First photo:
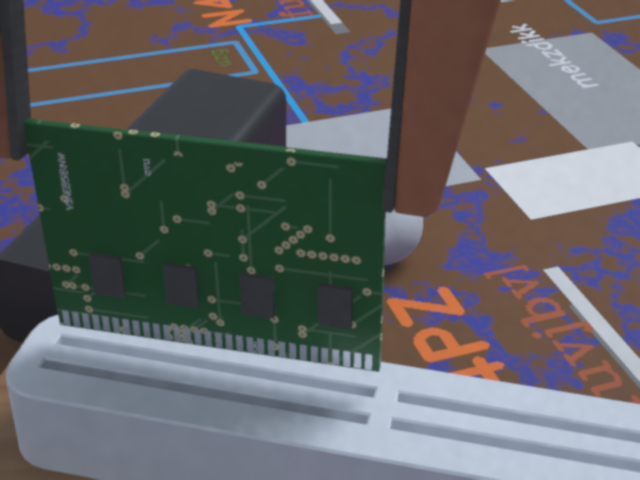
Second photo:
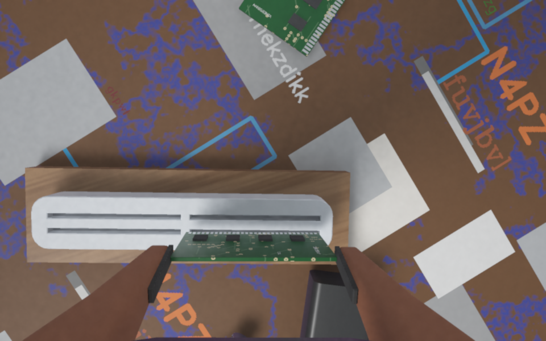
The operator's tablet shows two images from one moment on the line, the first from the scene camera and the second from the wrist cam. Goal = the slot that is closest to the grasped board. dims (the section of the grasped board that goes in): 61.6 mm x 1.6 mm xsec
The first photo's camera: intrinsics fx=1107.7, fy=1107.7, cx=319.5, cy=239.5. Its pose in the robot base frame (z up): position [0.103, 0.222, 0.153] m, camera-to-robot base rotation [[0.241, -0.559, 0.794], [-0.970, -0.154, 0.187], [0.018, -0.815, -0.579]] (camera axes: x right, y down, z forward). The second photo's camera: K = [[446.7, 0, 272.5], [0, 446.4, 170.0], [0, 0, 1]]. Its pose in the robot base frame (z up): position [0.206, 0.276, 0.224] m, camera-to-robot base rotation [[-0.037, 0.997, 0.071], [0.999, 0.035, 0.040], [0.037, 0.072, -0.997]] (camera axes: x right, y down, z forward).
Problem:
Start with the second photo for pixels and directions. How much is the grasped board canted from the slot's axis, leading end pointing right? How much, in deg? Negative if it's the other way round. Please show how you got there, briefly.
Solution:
Leading end at [252, 233]
30 mm back along its center line: [254, 249]
If it were straight, that would be at [252, 249]
The difference has a component of 1.8 px right
At about 2.5 px/mm, that's 1.8 / 2.5 = 0.7 mm
Its rear end leans asin(0.7 / 30) = 1° that way, so its leading end points left
So: -1
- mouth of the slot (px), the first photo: [212, 364]
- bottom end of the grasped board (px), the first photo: [216, 346]
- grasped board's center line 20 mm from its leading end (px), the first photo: [209, 258]
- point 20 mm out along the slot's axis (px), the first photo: [208, 280]
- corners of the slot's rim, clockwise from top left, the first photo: [62, 334], [374, 387], [371, 396], [57, 342]
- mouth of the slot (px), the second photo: [255, 232]
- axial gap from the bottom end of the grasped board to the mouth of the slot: 5.3 mm
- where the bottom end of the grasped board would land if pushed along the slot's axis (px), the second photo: [252, 231]
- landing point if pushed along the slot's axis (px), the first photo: [217, 367]
